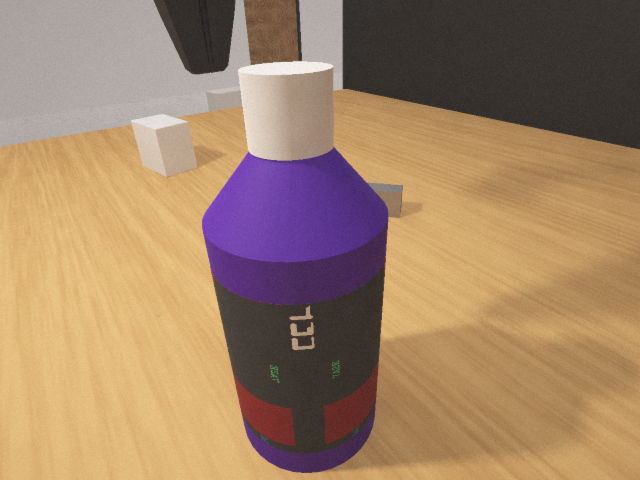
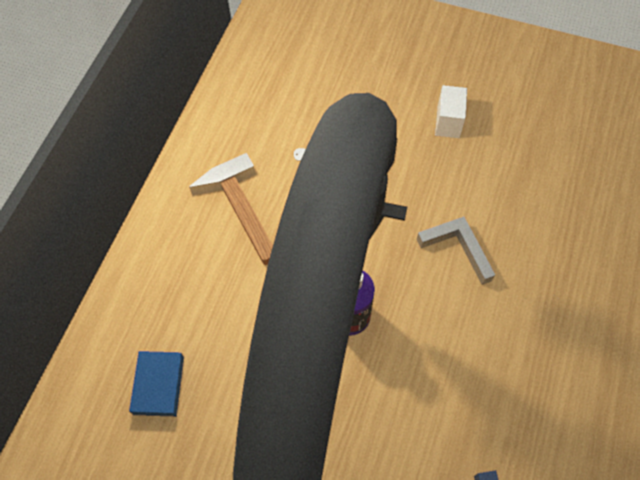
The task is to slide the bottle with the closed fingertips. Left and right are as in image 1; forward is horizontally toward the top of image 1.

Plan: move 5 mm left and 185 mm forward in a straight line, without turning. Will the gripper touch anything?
No.
